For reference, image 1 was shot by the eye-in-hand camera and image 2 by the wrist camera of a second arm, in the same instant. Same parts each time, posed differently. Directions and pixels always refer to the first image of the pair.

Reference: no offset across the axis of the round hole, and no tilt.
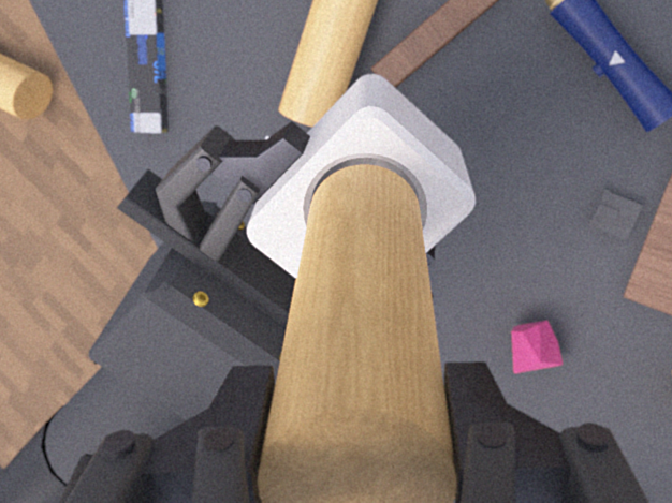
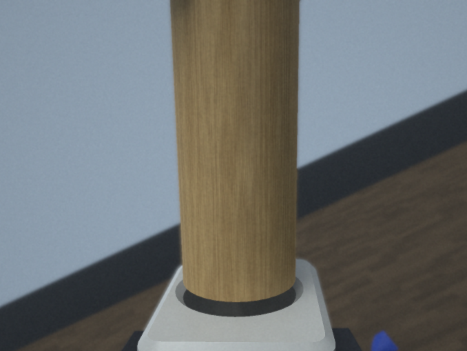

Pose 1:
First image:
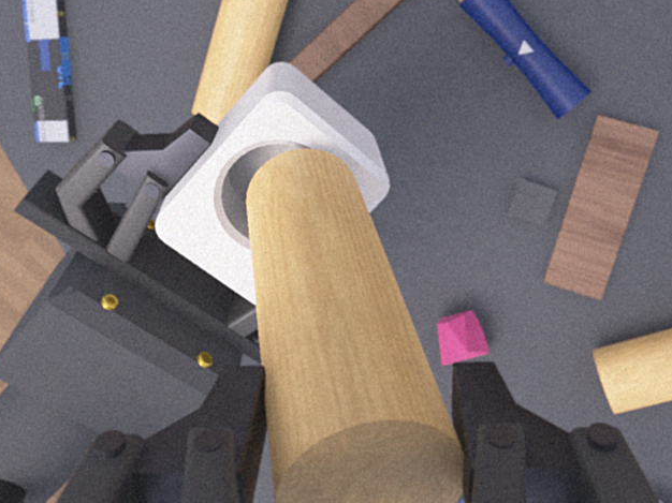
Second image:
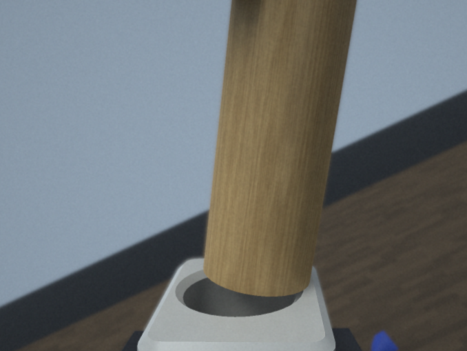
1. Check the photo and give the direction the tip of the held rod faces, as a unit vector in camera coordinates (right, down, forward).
[-0.20, -0.46, 0.86]

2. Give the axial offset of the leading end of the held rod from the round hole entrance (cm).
0.22 cm

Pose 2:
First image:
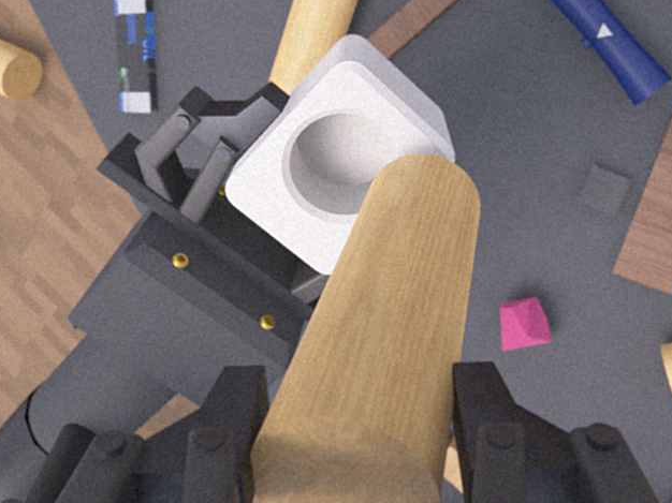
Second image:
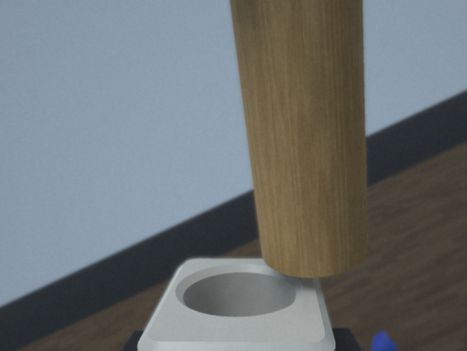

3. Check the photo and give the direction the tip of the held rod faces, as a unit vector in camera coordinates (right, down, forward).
[0.20, -0.44, 0.87]

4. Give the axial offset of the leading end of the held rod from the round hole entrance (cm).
0.79 cm

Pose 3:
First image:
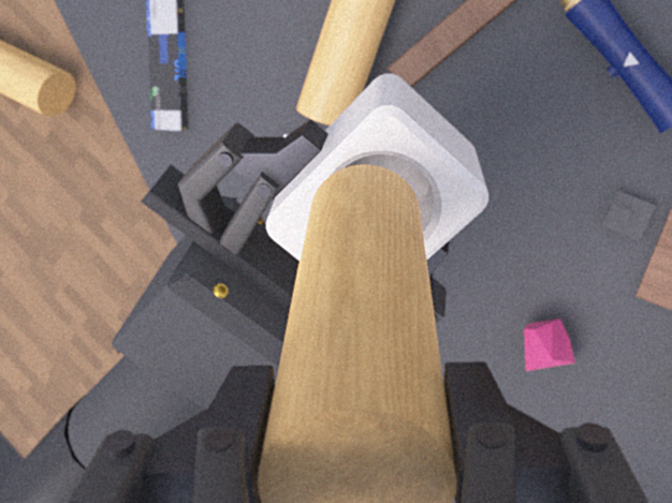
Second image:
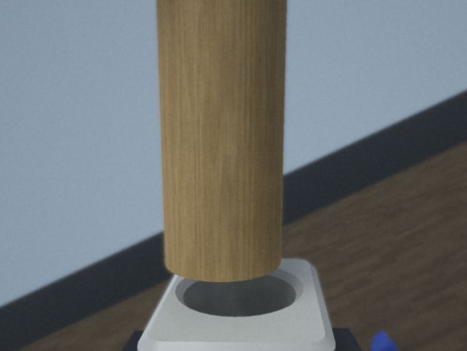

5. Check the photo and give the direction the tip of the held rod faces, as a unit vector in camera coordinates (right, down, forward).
[0.01, -0.40, 0.92]

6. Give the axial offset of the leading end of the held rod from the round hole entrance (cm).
0.86 cm

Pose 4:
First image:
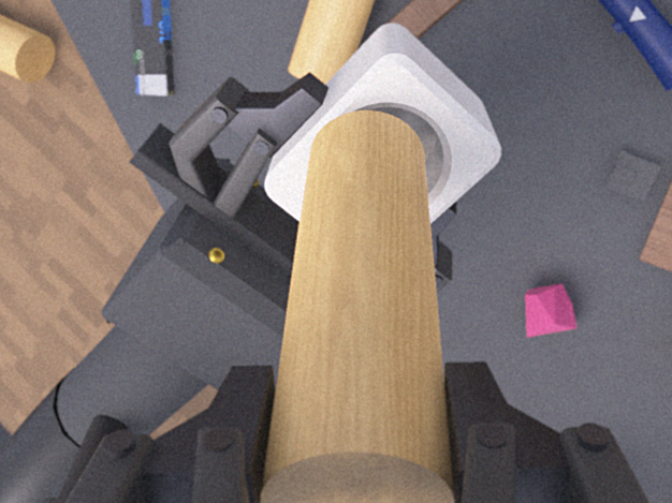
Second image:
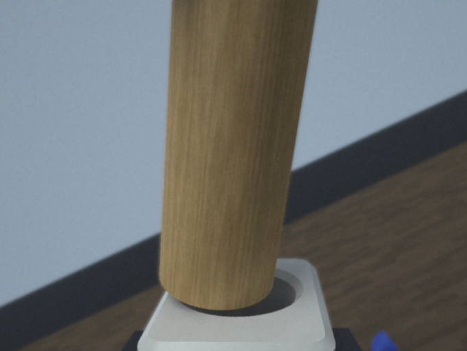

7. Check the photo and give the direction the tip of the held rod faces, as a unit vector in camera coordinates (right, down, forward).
[0.01, -0.61, 0.80]

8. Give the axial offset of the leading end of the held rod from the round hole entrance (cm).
0.40 cm

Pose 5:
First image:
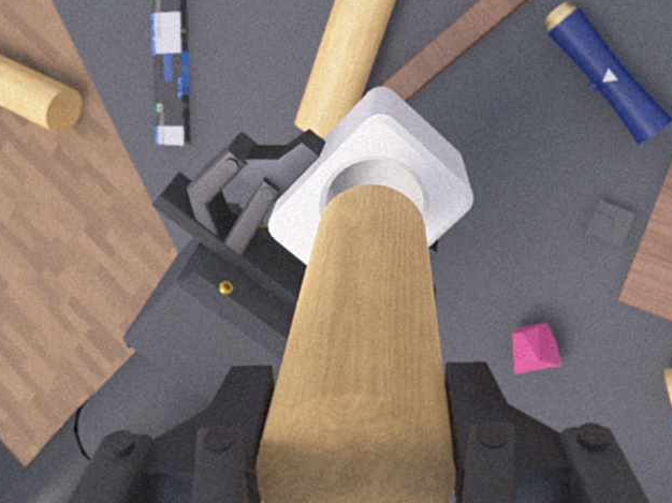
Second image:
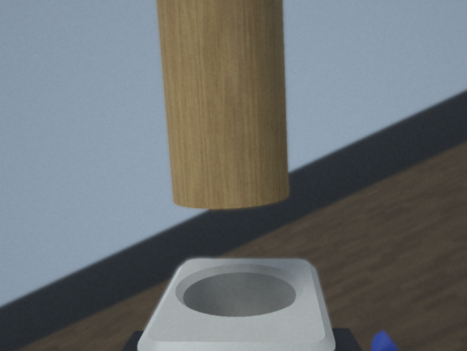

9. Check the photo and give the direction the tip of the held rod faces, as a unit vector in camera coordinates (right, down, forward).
[0.03, -0.32, 0.95]

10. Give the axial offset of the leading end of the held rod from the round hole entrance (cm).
2.52 cm
